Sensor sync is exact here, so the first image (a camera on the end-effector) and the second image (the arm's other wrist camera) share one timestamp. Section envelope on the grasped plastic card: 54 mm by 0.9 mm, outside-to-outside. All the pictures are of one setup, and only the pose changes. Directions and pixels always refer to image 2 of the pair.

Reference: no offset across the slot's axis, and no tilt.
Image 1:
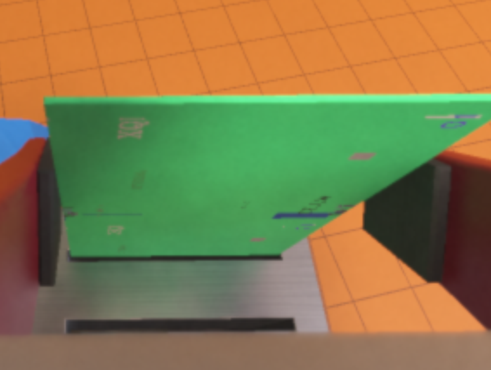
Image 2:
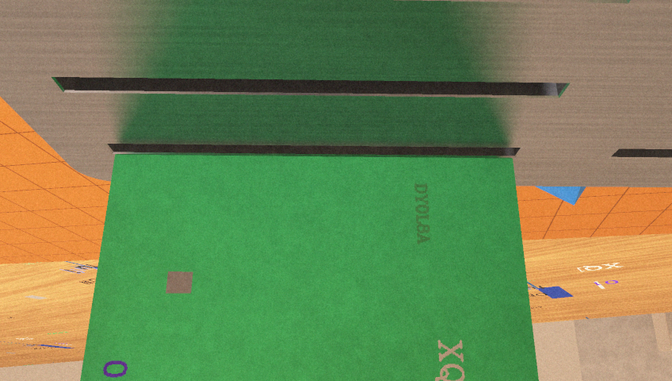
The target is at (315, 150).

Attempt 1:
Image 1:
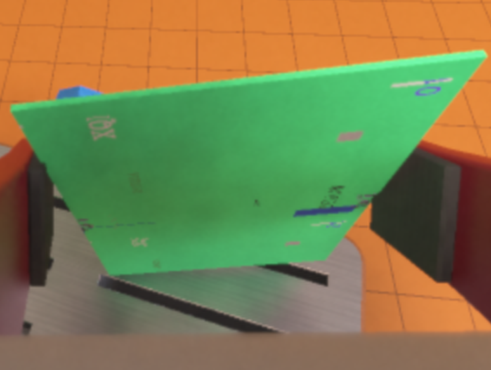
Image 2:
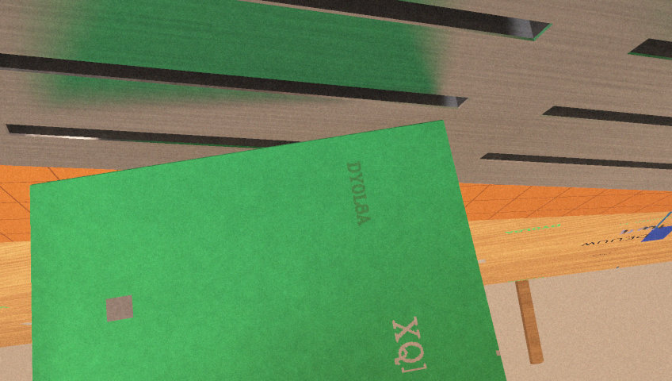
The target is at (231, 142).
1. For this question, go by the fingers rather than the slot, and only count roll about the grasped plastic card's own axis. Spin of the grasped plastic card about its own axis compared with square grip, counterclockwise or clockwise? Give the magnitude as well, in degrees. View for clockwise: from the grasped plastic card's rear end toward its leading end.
Counterclockwise, 1.1 deg
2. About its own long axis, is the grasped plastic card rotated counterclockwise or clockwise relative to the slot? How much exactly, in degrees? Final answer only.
Counterclockwise, 19.3 deg
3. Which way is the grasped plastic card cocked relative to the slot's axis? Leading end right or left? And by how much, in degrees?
Left, 4.9 deg
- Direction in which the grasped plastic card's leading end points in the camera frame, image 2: [-0.17, -0.94, 0.29]

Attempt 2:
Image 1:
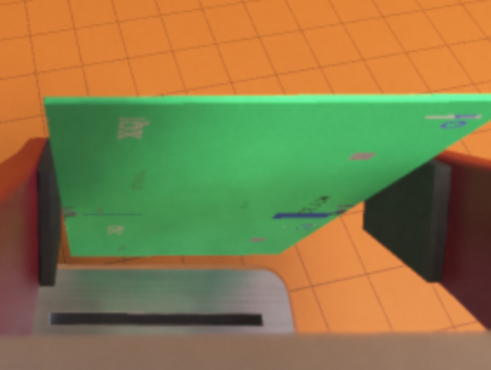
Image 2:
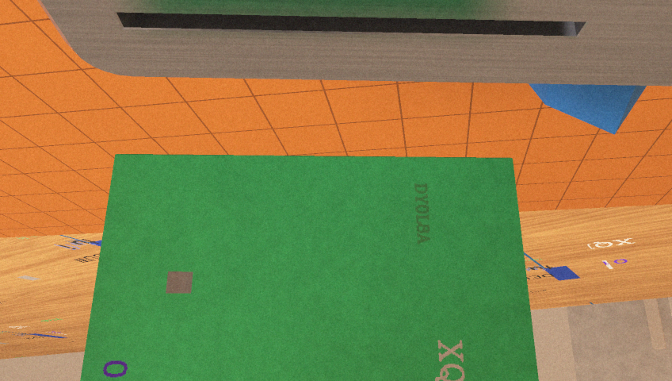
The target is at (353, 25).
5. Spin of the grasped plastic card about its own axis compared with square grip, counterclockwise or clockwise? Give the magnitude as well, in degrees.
0.0 deg
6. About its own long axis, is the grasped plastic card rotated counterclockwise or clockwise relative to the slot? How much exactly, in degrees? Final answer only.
Counterclockwise, 0.6 deg
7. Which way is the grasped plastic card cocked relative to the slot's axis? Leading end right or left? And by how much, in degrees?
0.0 deg
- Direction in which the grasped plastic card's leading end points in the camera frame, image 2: [0.00, -0.93, 0.36]

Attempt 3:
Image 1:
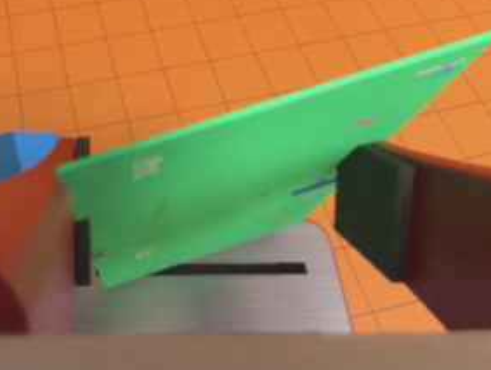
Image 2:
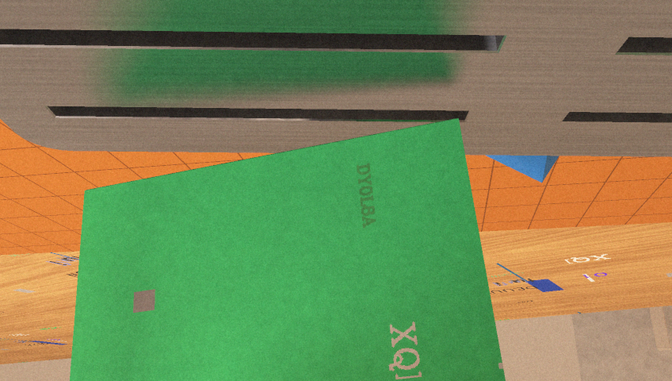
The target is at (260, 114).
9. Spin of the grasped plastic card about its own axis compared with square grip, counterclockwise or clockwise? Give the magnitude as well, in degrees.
Counterclockwise, 15.9 deg
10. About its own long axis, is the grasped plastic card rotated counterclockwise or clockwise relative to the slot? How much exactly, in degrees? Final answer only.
Counterclockwise, 15.9 deg
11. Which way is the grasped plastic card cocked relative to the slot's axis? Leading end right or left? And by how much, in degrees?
Left, 4.9 deg
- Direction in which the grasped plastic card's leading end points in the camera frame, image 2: [-0.08, -0.93, 0.36]
